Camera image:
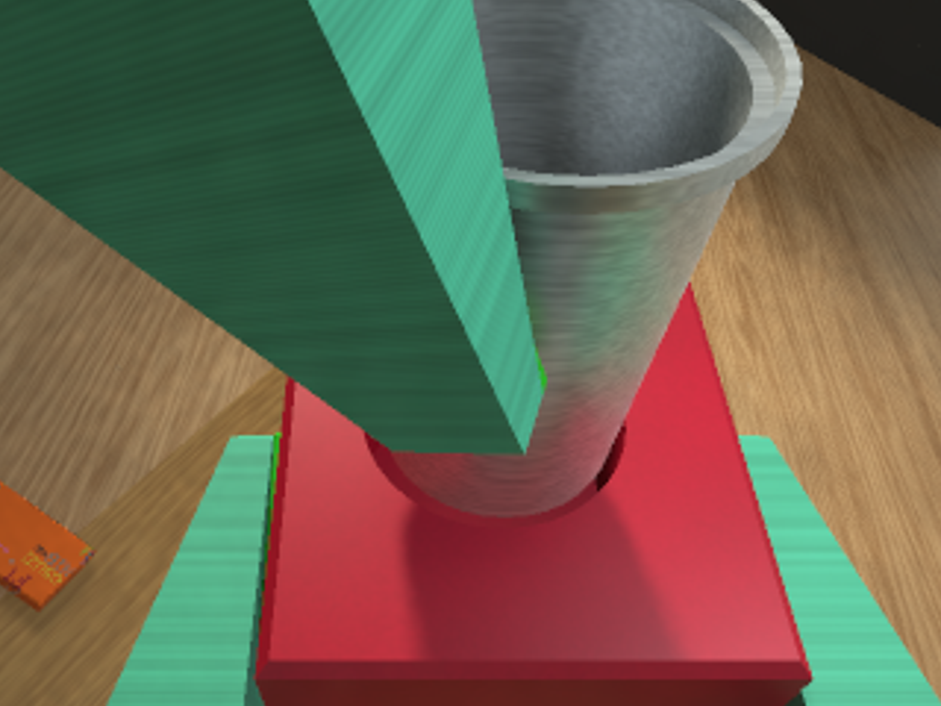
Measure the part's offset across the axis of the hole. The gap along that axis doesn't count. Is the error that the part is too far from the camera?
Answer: No
